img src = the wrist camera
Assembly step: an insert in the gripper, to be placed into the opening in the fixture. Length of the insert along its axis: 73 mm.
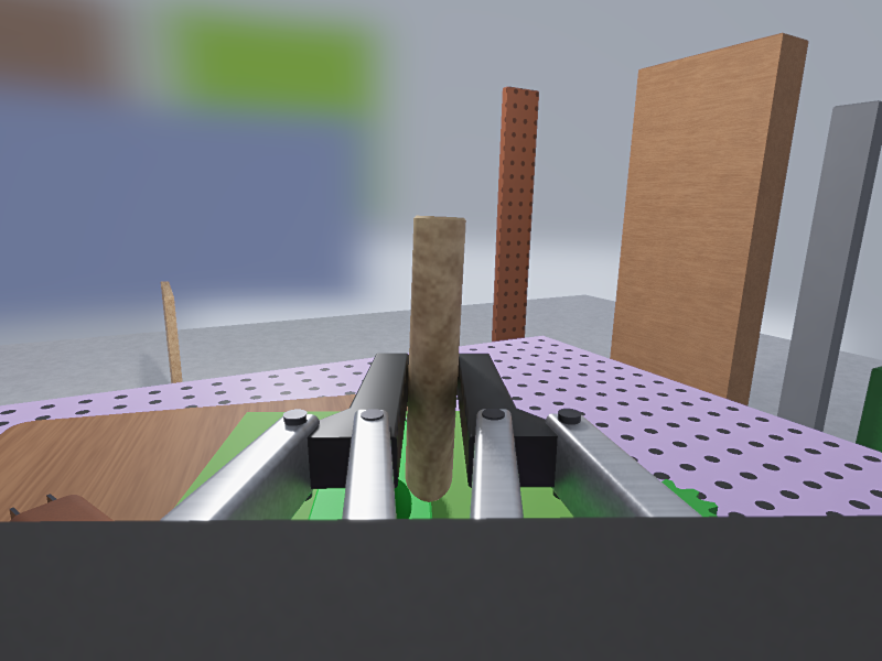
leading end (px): [428, 474]
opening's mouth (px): [388, 503]
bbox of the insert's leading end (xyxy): [407, 452, 450, 501]
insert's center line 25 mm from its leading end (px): [432, 392]
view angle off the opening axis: 58 degrees
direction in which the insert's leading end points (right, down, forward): [-0.04, 0.98, 0.21]
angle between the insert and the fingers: 93 degrees
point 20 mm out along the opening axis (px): [388, 444]
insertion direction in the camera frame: [-0.02, 0.97, 0.23]

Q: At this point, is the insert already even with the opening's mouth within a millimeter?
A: no
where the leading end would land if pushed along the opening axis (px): [427, 519]

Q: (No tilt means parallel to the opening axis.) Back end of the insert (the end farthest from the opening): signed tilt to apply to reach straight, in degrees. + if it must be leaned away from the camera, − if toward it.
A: -2°

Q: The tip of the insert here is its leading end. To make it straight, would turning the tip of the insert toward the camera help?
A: No

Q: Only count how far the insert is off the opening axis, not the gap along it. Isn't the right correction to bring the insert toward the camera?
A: No

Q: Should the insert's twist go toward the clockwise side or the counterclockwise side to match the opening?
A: counterclockwise

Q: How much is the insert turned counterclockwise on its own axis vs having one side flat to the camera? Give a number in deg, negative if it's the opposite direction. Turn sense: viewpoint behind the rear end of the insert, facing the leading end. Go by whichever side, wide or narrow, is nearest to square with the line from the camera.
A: 1
